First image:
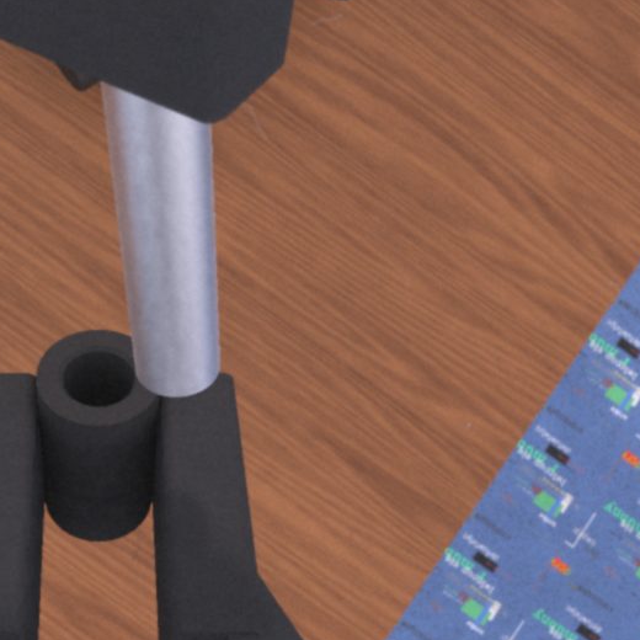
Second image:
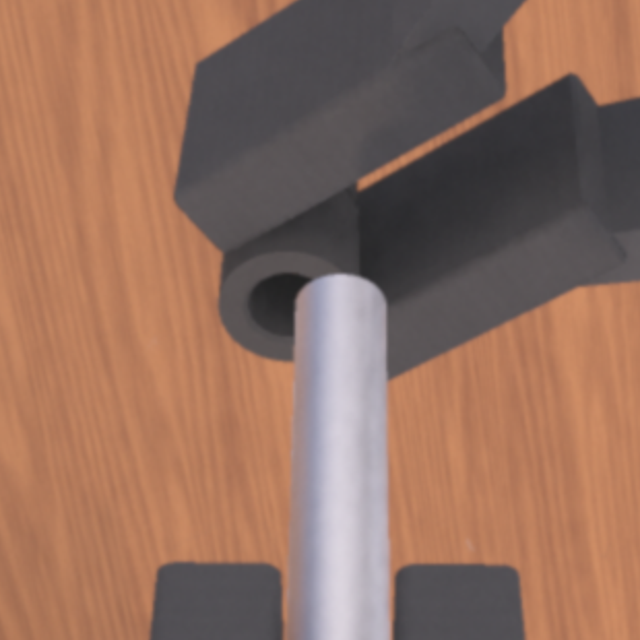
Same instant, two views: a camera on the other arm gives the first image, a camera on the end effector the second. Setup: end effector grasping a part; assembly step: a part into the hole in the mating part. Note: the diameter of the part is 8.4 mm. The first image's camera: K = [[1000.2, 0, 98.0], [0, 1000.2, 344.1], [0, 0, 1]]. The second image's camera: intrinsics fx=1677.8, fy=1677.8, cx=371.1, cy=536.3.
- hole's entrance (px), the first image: (98, 375)
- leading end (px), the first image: (177, 366)
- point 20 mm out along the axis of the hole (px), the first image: (98, 253)
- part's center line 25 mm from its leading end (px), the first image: (160, 152)
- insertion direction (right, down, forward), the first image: [0.00, 0.66, 0.75]
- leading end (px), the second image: (340, 306)
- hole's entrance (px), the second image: (288, 308)
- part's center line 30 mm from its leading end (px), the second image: (338, 571)
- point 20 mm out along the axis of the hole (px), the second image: (283, 438)
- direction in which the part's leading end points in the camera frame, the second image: [0.00, -0.82, 0.58]
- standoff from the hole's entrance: 17 mm
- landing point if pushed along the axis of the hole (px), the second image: (341, 201)
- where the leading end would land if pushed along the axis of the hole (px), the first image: (168, 461)

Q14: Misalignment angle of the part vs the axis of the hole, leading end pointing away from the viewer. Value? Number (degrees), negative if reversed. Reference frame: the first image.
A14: -4.3

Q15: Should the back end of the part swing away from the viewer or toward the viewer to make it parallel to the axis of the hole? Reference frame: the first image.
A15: toward

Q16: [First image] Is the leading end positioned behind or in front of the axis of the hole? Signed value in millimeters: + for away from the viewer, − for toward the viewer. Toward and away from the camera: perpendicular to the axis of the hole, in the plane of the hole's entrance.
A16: -12

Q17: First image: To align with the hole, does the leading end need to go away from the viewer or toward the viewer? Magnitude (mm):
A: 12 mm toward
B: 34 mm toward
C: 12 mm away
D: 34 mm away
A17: C

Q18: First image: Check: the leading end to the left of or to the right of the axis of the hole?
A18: right

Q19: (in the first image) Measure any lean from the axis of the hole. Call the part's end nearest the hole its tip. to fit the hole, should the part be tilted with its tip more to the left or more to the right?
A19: left

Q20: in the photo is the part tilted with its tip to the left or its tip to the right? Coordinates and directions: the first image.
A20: right
